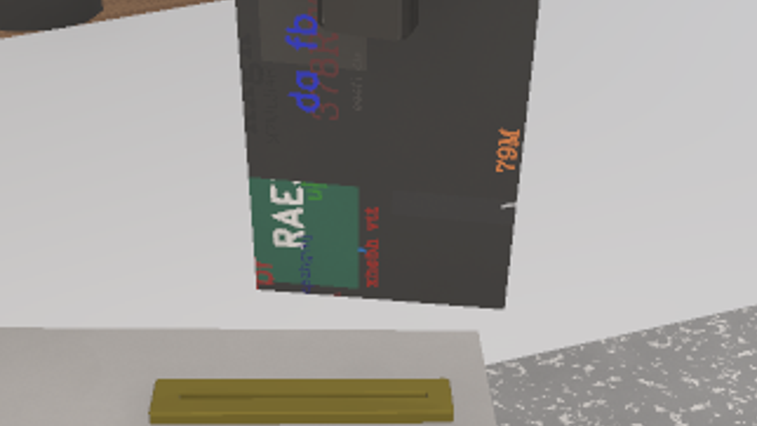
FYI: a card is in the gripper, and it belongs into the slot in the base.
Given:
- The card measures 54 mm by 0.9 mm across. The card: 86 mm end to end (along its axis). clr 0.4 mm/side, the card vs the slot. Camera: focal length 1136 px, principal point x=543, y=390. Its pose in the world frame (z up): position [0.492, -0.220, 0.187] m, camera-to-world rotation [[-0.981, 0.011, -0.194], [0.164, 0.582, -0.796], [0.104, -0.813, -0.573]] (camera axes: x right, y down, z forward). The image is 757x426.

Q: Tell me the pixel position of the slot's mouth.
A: x=305, y=394
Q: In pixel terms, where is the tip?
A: x=381, y=299
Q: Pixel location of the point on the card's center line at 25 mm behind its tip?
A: x=383, y=203
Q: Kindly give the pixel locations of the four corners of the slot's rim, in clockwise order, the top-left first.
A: x=183, y=392, x=423, y=392, x=423, y=396, x=182, y=397
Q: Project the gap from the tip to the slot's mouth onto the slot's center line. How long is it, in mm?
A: 23.9 mm
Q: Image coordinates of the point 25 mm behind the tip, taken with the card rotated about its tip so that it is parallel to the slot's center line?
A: x=384, y=195
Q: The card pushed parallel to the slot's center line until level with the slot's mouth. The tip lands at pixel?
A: x=379, y=387
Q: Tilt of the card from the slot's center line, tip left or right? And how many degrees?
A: 1° right
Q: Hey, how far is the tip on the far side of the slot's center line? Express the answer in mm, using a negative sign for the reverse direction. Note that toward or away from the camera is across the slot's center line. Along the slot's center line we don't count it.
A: 2.8
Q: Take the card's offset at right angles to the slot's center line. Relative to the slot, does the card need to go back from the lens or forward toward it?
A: Forward toward the lens, 2.8 mm.
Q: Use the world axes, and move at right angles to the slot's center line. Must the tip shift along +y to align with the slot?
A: yes
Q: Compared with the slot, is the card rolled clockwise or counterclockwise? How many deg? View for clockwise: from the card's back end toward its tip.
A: 7° clockwise
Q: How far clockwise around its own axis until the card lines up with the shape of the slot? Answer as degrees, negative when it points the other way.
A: -7
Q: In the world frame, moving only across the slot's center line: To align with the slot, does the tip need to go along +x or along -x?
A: +x
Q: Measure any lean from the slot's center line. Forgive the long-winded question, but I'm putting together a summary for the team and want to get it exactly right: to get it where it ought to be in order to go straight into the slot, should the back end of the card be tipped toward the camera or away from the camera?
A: Away
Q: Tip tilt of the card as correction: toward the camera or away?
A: As correction, the tip should be tilted 8° toward the camera.
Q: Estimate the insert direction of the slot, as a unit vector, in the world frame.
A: [0.00, 0.00, -1.00]
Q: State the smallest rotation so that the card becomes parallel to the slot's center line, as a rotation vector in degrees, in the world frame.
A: [8, -1, 0]
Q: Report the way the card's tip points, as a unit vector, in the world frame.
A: [-0.01, -0.14, -0.99]
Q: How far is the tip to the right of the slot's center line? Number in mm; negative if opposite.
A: 16.7
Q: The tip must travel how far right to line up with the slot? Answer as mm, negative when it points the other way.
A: -16.7
